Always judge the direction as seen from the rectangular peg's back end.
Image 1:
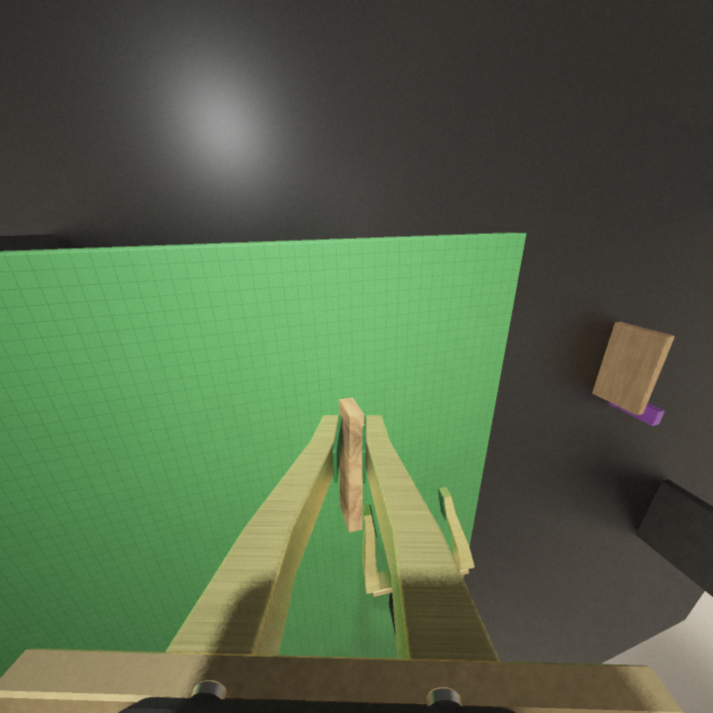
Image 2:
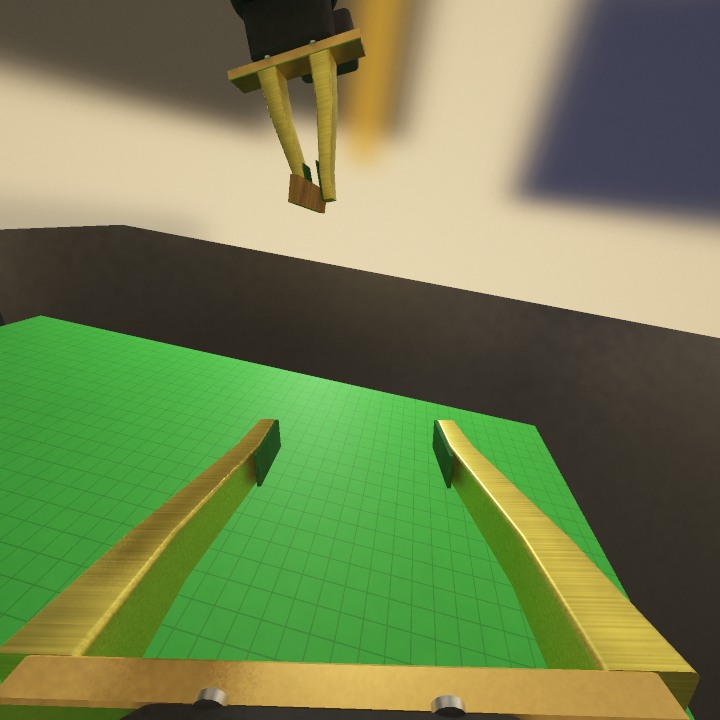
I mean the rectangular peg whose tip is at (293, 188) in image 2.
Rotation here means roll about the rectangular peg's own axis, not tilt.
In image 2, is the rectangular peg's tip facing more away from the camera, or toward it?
Toward
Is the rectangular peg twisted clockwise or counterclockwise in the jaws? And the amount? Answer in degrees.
Counterclockwise, 19 deg
